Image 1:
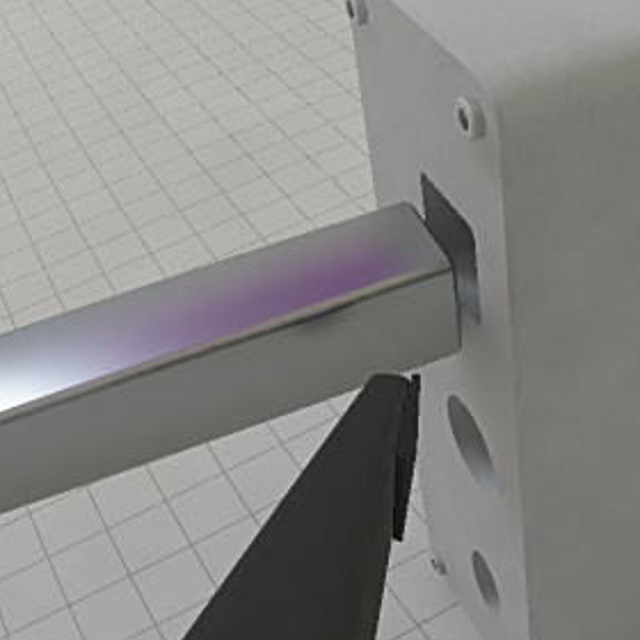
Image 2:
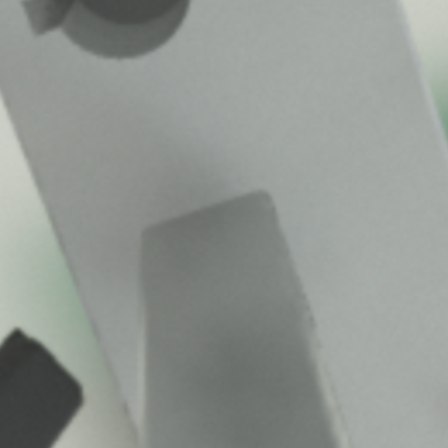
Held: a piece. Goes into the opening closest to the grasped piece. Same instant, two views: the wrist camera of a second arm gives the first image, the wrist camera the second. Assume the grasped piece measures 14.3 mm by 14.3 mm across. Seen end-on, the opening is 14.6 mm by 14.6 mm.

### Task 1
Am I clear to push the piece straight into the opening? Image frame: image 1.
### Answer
No. Move the piece 2 mm toward the top of the picture and 2 mm nearer to the camera. Then slide it straight in.
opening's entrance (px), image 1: [450, 248]
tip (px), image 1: [436, 274]
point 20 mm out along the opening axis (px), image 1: [291, 305]
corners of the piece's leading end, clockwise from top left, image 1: [410, 202], [455, 263], [462, 348], [420, 284]
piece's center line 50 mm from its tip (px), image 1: [32, 413]
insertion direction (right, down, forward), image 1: [0.88, -0.33, 0.35]
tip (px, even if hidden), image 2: [224, 270]
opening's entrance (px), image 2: [232, 294]
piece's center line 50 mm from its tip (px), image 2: [252, 434]
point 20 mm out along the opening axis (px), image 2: [235, 352]
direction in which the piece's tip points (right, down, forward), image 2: [-0.05, -0.27, 0.96]
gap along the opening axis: 2 mm
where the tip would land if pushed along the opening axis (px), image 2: [223, 265]
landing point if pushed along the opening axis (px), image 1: [451, 269]
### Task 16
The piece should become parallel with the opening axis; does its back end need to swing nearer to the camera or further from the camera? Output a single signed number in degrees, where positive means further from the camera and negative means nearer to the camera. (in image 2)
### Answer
+1
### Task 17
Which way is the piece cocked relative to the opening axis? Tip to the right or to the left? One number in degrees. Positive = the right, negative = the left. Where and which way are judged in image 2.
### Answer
-2
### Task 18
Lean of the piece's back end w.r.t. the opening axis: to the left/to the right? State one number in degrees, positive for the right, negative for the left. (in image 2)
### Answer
+2
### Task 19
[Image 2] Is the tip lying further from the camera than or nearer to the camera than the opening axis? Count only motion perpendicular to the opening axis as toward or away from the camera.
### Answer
nearer
